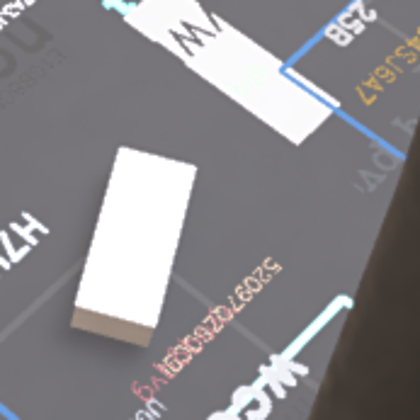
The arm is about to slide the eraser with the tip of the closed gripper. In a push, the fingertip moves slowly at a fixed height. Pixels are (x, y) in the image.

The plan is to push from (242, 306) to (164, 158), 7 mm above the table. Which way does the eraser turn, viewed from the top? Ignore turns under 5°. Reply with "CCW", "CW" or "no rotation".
CCW
